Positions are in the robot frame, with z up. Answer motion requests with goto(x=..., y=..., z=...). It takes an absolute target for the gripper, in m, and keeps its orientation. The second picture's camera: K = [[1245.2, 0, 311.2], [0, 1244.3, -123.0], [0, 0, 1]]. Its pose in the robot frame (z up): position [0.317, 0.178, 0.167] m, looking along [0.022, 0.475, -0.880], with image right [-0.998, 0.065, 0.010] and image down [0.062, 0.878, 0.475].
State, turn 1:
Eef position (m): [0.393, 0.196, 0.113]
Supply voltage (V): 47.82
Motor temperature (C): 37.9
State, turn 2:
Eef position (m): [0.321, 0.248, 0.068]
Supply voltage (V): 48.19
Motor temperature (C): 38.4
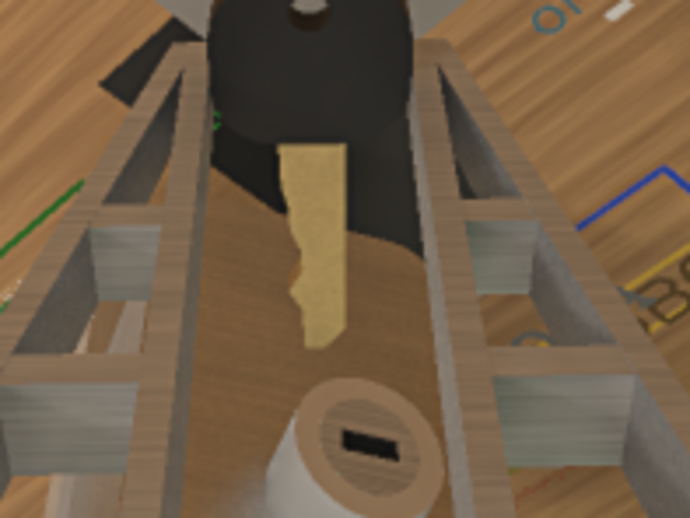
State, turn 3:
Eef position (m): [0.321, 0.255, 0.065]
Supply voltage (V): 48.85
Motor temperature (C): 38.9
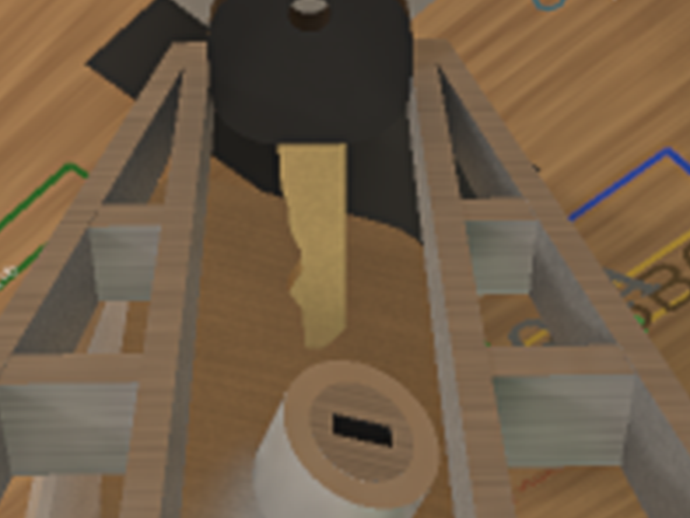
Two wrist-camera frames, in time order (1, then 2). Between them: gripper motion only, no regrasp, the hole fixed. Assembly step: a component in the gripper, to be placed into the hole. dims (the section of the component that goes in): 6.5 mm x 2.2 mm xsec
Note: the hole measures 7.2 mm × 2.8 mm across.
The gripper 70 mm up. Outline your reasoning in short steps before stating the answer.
Now at [0.321, 0.255, 0.065]
Move by [0.000, 0.000, 0.070]
x: 0.321 + 0.000 = 0.321
y: 0.255 + 0.000 = 0.255
z: 0.065 + 0.070 = 0.135
Answer: goto(x=0.321, y=0.255, z=0.135)
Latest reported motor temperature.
38.9 C
